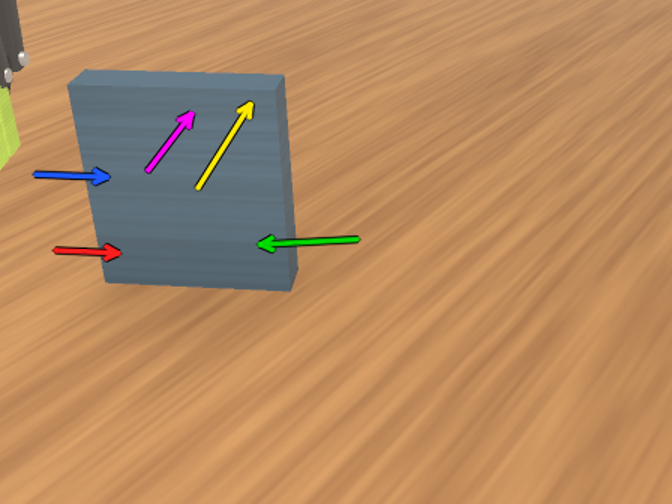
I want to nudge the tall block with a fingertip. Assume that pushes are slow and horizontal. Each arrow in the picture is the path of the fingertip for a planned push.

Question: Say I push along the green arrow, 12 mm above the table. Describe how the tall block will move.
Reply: It slides along with almost no turn.
